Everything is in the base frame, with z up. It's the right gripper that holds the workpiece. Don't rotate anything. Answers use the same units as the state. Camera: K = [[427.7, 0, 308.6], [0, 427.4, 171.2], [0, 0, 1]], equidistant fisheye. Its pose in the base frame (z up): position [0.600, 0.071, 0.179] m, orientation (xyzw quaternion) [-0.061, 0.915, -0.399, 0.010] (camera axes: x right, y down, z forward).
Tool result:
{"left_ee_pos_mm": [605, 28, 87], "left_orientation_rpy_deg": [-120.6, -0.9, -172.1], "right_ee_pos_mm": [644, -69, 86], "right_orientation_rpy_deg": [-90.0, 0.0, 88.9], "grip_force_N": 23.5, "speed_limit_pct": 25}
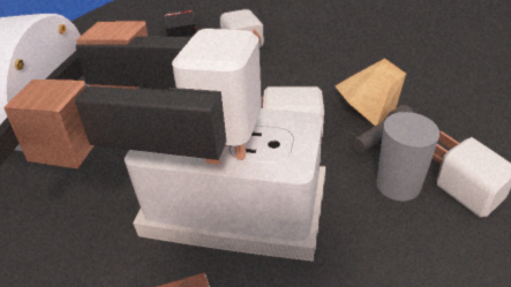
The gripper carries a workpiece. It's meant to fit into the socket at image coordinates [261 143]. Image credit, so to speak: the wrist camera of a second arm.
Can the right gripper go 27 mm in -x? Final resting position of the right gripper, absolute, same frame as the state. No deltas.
[617, -69, 86]

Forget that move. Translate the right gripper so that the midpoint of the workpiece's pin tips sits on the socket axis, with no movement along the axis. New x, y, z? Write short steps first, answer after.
Now at [644, -69, 86]
Move by [-13, -13, 0]
x: 644 - 13 = 631
y: -69 - 13 = -82
z: 86 + 0 = 86
Answer: [631, -82, 86]
